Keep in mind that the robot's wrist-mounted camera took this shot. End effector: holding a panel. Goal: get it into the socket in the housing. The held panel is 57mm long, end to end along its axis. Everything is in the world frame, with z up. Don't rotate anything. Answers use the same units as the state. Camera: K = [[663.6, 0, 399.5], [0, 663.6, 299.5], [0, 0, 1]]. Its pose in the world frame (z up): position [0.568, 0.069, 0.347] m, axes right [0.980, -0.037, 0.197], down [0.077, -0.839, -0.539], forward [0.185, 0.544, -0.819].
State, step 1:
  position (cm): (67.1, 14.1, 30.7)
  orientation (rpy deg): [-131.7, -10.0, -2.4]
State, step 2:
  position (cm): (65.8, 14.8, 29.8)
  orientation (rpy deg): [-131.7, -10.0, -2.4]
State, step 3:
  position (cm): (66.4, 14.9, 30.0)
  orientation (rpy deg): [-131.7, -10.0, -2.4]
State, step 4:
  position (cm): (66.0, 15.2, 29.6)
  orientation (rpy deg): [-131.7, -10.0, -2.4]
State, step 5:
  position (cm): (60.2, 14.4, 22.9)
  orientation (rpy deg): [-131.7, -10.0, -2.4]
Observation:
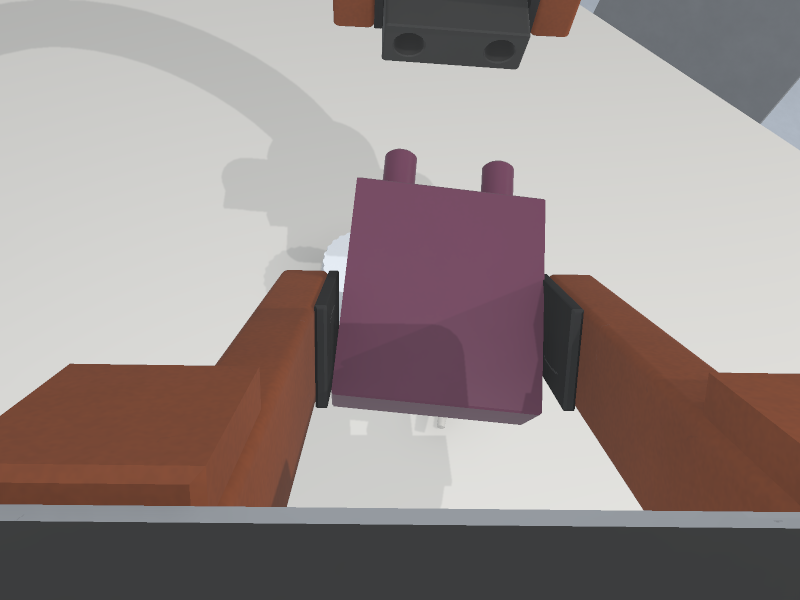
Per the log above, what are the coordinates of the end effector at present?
(60.2, 14.4, 22.9)

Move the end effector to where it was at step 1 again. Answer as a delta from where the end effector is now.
(6.9, -0.3, 7.8)

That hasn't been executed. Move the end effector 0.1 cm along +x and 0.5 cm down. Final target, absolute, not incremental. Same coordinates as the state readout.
(60.3, 14.4, 22.4)

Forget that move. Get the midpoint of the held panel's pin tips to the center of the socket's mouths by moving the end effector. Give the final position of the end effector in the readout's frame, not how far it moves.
(60.3, 17.4, 23.7)
